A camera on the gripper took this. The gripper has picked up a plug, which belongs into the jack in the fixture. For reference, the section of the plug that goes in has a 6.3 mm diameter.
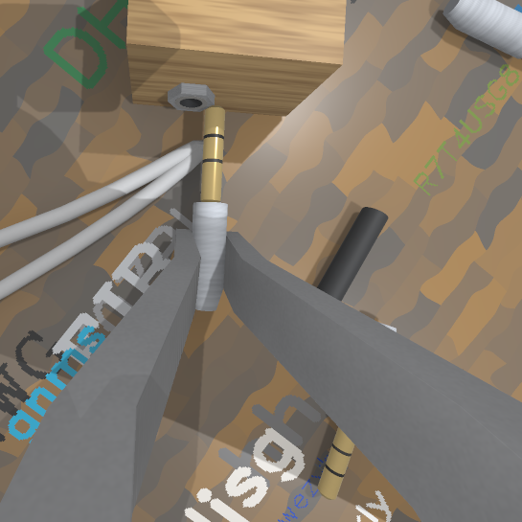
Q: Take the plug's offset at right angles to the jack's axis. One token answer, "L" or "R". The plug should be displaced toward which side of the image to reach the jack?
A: L
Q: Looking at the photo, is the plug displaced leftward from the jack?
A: No
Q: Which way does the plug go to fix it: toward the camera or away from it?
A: Toward the camera, 3 mm.
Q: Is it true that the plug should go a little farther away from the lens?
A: No
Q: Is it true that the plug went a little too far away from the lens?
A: Yes
